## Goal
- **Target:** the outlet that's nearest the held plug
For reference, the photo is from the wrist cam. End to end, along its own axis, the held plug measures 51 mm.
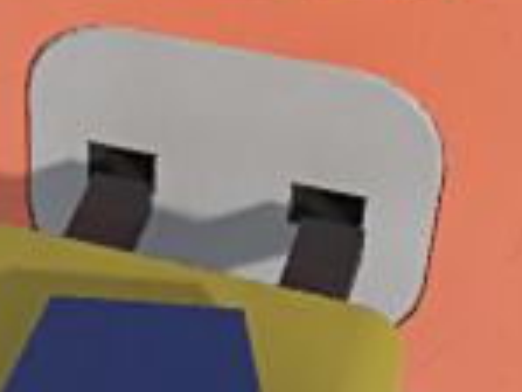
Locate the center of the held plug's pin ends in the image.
(227, 211)

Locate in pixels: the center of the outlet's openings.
(221, 188)

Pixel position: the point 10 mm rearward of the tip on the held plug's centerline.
(199, 278)

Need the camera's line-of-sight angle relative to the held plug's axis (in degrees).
46°

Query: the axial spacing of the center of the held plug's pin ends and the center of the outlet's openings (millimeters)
4 mm

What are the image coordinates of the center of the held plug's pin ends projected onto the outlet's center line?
(212, 208)

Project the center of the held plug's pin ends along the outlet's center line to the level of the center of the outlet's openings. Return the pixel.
(236, 190)

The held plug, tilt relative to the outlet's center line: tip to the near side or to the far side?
Near side

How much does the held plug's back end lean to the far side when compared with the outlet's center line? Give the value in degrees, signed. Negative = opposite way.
6

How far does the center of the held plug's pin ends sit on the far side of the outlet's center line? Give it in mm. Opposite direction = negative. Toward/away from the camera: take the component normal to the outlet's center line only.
-1

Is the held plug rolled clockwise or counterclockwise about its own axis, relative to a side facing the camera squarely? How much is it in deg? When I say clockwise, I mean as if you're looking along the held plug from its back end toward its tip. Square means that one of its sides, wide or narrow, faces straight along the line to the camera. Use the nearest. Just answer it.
Counterclockwise, 14°

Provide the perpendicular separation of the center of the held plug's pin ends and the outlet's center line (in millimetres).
2 mm
